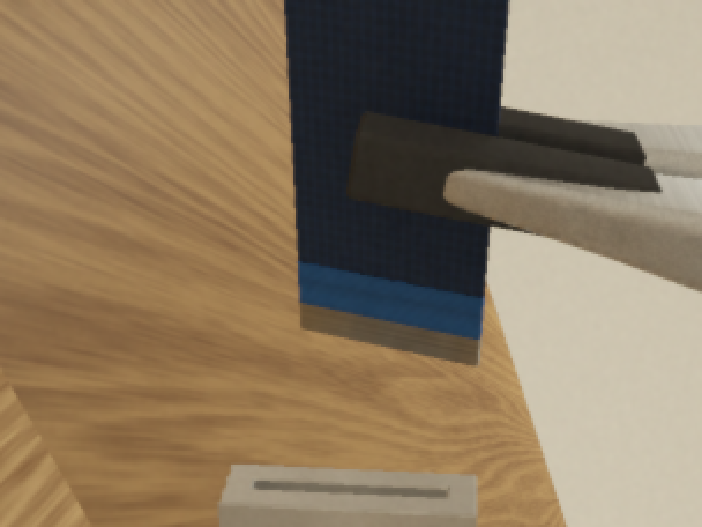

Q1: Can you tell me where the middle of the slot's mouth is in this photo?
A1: (349, 487)

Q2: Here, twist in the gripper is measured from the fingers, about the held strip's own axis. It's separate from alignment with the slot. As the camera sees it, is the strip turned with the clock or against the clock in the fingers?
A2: with

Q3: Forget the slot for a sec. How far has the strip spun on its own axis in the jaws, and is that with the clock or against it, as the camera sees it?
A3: 17 degrees with the clock

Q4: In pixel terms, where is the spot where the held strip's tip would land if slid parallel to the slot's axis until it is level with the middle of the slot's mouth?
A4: (386, 453)

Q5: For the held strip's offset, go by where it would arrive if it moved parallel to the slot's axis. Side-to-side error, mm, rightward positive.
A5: 5 mm

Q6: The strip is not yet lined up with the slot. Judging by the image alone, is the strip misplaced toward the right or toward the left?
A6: Toward the right

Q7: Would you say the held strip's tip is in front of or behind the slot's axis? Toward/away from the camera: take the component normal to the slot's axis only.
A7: Behind

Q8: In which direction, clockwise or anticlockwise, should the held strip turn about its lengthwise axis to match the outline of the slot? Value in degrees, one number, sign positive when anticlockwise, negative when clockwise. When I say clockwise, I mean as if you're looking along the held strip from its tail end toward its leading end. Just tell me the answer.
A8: 17

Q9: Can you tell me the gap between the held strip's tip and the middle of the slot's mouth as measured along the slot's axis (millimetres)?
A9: 17

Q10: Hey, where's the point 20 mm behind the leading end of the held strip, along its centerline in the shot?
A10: (389, 202)

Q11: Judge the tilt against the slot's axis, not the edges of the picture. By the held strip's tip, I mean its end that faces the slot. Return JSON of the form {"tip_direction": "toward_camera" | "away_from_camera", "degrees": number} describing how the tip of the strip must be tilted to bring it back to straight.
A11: {"tip_direction": "toward_camera", "degrees": 8}

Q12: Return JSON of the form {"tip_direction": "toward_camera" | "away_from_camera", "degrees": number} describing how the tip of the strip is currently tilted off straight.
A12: {"tip_direction": "away_from_camera", "degrees": 8}

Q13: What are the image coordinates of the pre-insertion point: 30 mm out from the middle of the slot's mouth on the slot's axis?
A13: (348, 274)

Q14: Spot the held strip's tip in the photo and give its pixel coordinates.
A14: (388, 345)

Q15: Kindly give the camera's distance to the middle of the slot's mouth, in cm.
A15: 14.3 cm
